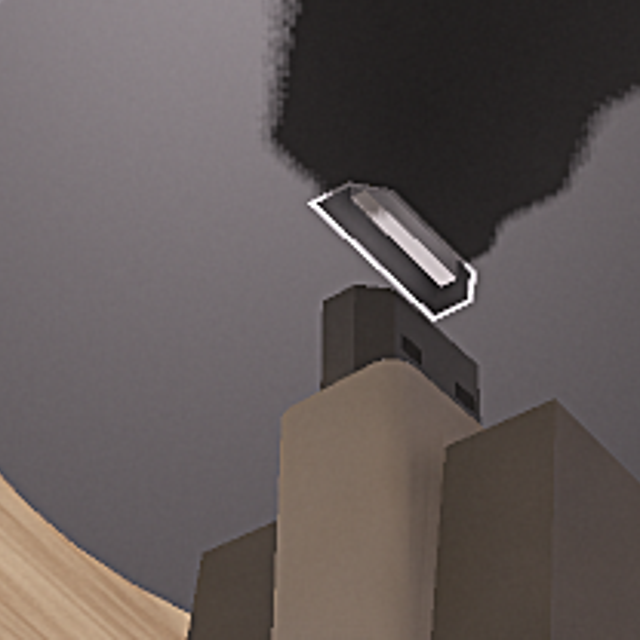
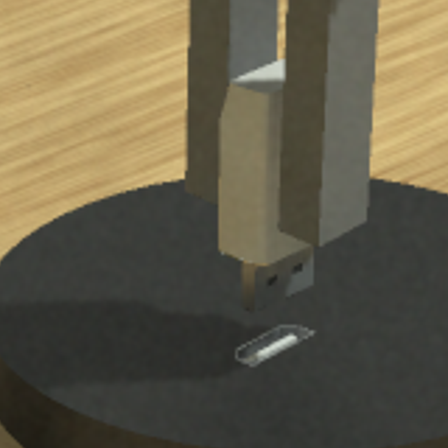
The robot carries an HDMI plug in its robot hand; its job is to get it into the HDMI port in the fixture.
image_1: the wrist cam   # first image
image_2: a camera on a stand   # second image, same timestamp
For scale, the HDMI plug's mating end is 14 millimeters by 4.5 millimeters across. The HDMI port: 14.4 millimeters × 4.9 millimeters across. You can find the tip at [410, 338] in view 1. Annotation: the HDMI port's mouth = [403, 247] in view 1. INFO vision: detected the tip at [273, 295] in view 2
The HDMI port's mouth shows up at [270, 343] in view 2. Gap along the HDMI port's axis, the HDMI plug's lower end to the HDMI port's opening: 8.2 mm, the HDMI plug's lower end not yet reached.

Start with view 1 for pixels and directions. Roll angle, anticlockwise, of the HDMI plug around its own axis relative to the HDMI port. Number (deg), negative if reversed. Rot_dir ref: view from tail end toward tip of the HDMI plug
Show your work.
Across its tip, its midline runs from [384, 352] to [436, 324]
Matched to the HDMI port, that would run from [384, 352] to [436, 324]
So it's rolled about 0°
So: 0
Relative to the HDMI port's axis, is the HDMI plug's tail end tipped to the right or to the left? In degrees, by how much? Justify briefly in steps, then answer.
Tip at [410, 338]
20 mm back along its center line: [416, 593]
If it were straight, that would be at [400, 593]
The difference has a component of 16.1 px to the right
At about 16.38 px/mm, that's 16.1 / 16.38 = 1.0 mm
Its tail end leans asin(1.0 / 20) = 3° that way, so its tip points to the left
So: right, 3°
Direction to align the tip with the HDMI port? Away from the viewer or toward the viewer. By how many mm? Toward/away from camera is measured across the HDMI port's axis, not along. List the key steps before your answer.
View 1: tip at [410, 338], HDMI port at [403, 247]
View 2: tip at [273, 295], HDMI port at [270, 343]
Let g be the gap along the axis, d the offset away from view 1's camera, and s the offset to the right in view 1
s ≈ 0.8 mm
In view 1 it looks 6.2 mm out along the axis: 0.73 g + 0.69 d = 6.2
In view 2 it looks 0.1 mm across the axis (right is positive): 0.98 d - 0.22 s = 0.1
Solving: g = 8.2 mm, d = 0.3 mm
So: toward, 0.3 mm
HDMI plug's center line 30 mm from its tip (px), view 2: [276, 119]
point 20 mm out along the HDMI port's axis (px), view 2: [274, 231]
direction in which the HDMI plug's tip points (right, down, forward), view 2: [0.07, 0.88, 0.47]
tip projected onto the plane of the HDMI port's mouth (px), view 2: [271, 341]
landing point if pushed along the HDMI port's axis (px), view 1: [414, 250]
